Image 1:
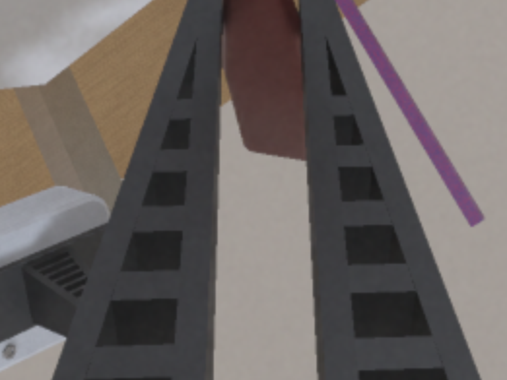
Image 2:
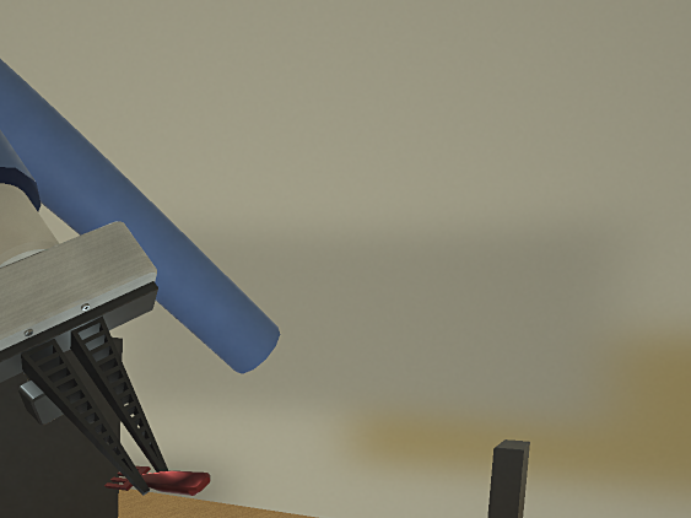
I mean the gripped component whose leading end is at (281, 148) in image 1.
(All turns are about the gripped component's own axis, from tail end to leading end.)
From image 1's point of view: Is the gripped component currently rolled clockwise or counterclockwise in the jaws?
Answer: Clockwise
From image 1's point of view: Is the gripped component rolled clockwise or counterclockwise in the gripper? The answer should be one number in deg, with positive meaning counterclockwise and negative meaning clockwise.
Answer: -12
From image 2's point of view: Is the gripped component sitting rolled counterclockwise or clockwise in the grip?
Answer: Counterclockwise
